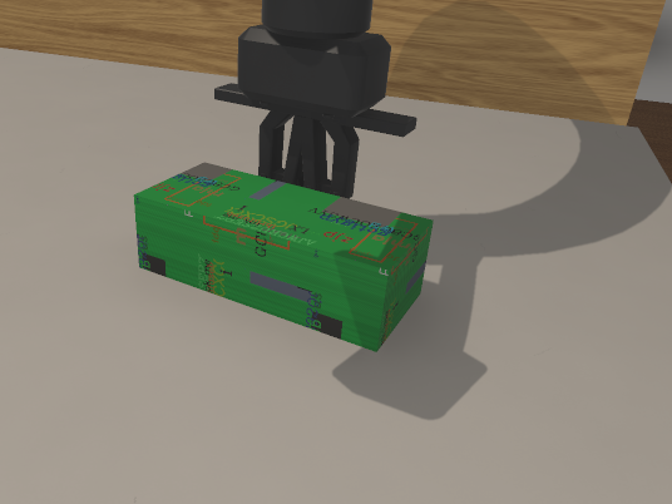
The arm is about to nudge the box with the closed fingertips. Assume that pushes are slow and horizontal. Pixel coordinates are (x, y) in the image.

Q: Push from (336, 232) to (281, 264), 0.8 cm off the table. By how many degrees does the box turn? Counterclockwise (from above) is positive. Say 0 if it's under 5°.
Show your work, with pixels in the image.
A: In the image, it goes mostly left.
The center of mass is at (279, 245). Projected to the push's height, it's at (278, 265).
The push's line passes through the center of mass.
Pushing left, through the center of mass, slides it with almost no turn.
Answer: 0
